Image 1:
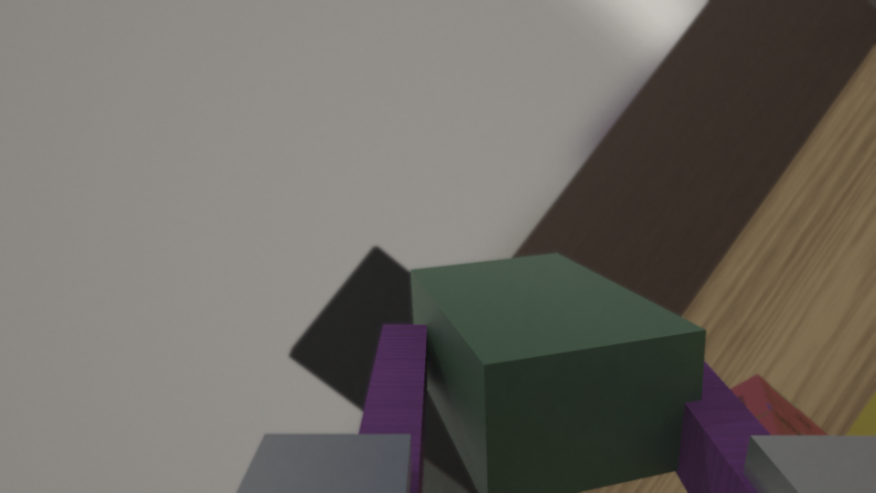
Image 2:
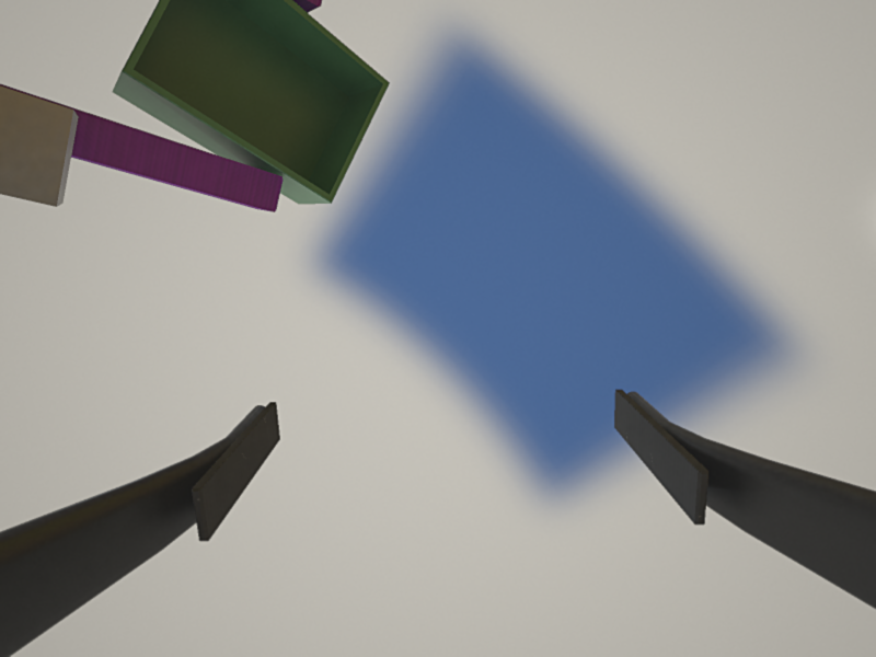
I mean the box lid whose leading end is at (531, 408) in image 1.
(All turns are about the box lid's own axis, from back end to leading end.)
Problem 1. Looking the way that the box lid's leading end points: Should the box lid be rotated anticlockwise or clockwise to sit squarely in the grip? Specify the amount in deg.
Clockwise, 15 degrees
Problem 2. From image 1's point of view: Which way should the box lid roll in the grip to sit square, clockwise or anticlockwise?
Clockwise
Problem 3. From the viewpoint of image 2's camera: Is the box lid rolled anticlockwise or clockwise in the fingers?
Clockwise
